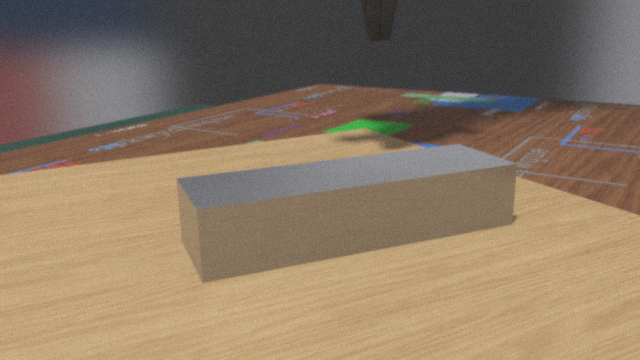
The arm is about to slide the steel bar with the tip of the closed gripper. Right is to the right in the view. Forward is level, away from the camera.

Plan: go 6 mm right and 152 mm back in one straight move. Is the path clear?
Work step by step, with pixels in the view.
Path of the gripper's tip: (378, 40) to (431, 62)
Height above the table: 79 mm to 79 mm
Nothing is in the way.
Answer: Yes
